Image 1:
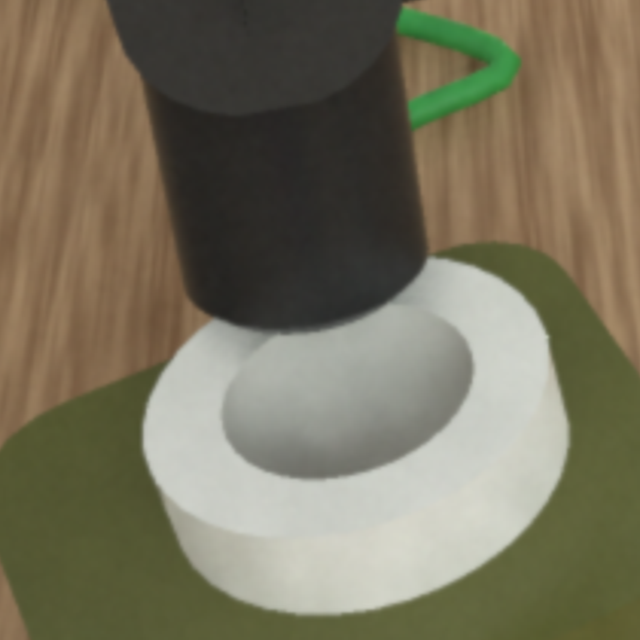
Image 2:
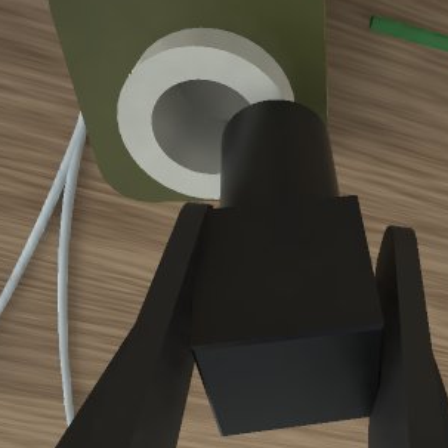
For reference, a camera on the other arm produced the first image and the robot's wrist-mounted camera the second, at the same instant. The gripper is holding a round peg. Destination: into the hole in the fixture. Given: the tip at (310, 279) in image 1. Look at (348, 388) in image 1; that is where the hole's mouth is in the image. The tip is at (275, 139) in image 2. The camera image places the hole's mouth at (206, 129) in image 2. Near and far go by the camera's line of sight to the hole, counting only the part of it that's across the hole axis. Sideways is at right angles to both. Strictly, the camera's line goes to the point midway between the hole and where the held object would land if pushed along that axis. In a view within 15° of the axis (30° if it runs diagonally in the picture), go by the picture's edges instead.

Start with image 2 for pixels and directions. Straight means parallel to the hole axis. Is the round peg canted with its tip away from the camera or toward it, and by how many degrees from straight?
Tip toward the camera, 5°
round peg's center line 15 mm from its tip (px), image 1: (286, 143)
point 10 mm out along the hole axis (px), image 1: (322, 308)
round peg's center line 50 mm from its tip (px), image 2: (291, 339)
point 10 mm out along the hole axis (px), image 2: (198, 154)
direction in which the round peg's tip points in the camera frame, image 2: [-0.14, -0.70, 0.70]
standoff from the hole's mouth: 1.7 mm
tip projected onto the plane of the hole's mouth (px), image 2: (276, 135)
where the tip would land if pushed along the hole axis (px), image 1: (314, 292)
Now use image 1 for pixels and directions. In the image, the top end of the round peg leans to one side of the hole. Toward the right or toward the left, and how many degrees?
Toward the right, 7°
